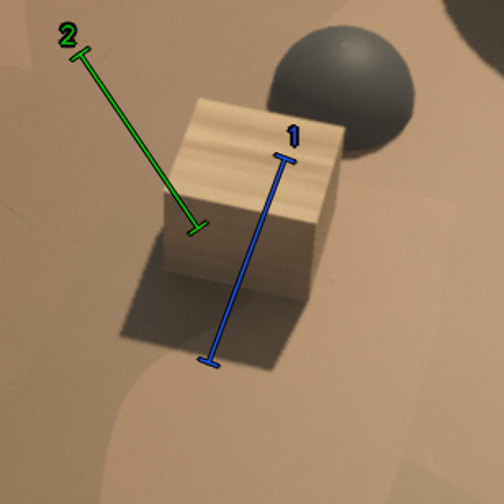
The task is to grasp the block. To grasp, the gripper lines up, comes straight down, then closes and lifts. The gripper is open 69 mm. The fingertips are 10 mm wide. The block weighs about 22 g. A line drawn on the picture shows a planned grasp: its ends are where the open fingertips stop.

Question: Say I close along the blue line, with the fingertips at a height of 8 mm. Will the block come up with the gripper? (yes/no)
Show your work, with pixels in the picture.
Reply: Open fingertips: (208, 362) and (284, 158)
Way in: clear.
The fingers overlap it by 22 mm from their tips.
Width at the pads: 32 mm
Once gripped, the pads press on it head-on.
Weight: about 22 g
Center of mass: (253, 199), 3 mm horizontally from the middle of where it's gripped
The pads can hold that.
Answer: yes
